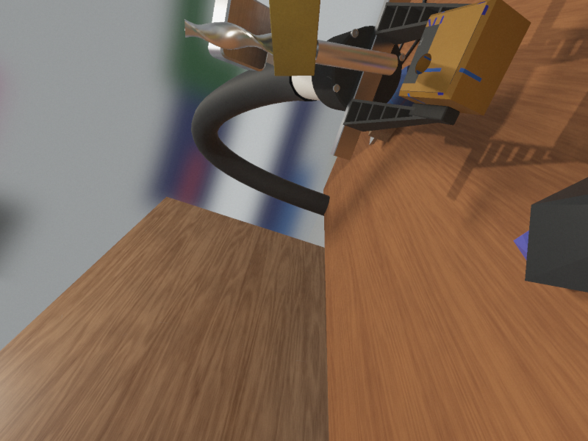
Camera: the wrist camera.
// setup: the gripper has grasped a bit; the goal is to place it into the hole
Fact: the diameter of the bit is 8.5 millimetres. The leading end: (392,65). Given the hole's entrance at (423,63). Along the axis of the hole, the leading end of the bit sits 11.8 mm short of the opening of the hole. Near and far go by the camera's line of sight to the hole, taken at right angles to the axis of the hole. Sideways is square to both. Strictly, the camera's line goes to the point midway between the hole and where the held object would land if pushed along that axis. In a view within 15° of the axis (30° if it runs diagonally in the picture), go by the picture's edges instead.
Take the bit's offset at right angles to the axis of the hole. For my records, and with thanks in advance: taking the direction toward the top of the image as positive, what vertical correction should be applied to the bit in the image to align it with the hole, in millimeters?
+5.6 mm
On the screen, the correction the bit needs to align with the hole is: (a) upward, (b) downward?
(a) upward
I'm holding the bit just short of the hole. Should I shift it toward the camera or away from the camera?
I should shift it toward the camera.
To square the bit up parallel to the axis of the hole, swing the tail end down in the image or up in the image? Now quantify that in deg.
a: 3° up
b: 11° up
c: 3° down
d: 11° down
b
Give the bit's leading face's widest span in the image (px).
18 px
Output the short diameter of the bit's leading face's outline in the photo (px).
9 px
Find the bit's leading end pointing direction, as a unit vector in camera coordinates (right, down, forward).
[0.94, -0.04, 0.34]
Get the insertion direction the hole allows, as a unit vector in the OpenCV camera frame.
[0.90, 0.15, 0.41]
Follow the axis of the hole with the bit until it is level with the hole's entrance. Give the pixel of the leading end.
(411,74)
